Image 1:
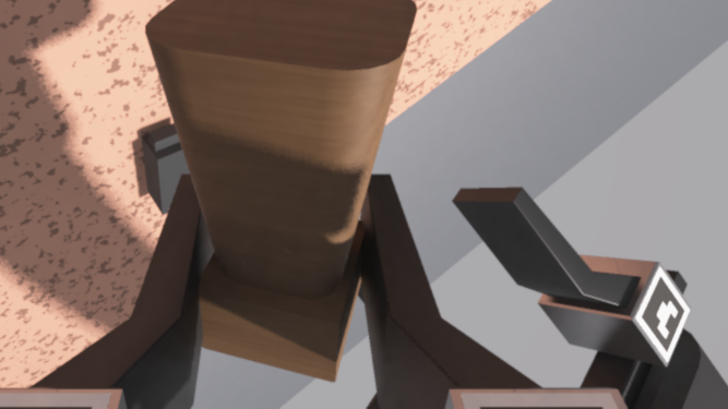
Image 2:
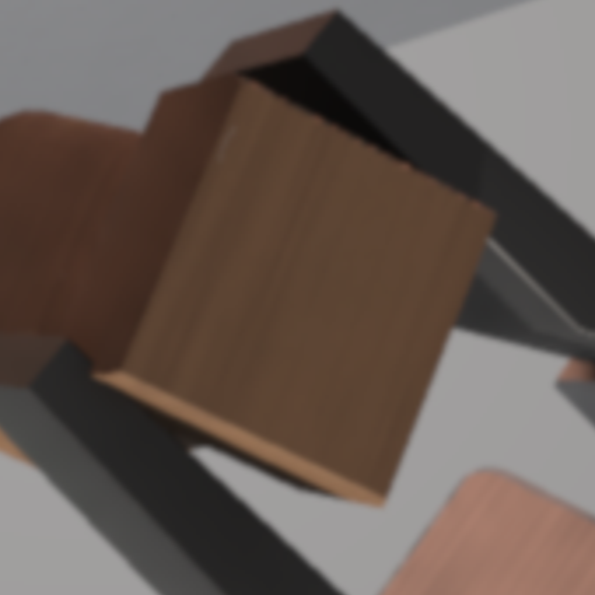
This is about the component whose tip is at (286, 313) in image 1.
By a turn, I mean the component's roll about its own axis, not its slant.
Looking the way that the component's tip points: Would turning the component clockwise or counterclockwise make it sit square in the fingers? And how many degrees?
Counterclockwise, 17°
